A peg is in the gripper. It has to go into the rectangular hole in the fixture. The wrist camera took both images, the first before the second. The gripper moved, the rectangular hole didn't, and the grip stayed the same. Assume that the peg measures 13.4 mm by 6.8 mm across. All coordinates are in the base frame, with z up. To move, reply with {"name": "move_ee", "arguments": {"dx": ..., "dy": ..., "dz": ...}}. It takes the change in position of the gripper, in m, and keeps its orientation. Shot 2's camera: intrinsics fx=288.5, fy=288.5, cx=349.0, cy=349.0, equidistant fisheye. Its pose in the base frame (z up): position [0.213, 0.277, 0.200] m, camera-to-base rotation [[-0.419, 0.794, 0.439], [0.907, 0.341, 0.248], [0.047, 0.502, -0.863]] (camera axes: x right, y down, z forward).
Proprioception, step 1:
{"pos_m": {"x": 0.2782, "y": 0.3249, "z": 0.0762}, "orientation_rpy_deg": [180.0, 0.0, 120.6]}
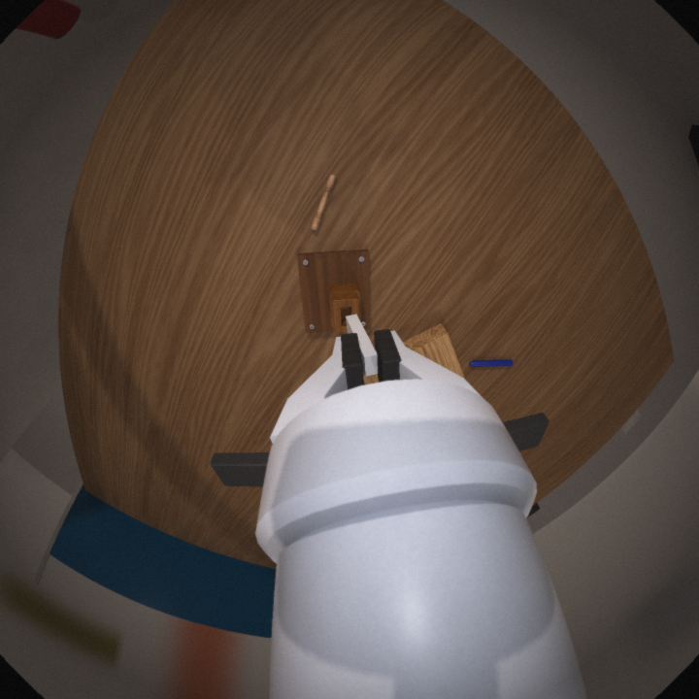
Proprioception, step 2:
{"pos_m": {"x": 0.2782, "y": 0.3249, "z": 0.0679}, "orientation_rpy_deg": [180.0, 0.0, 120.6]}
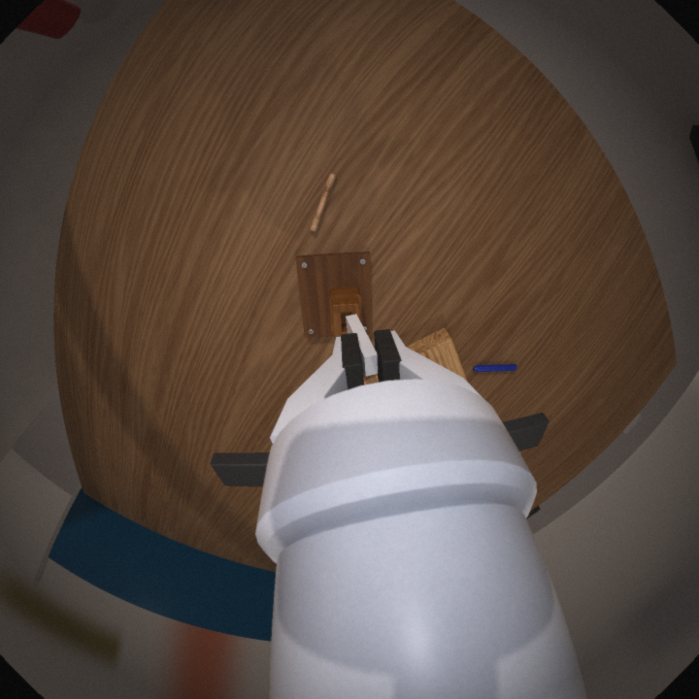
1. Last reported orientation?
[180.0, 0.0, 120.6]

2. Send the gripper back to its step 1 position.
{"name": "move_ee", "arguments": {"dx": 0.0000, "dy": 0.0000, "dz": 0.0083}}

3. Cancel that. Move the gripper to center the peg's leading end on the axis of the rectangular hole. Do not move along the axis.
{"name": "move_ee", "arguments": {"dx": 0.0014, "dy": -0.0026, "dz": 0.0000}}

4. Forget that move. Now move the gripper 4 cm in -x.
{"name": "move_ee", "arguments": {"dx": -0.0400, "dy": 0.0000, "dz": 0.0000}}
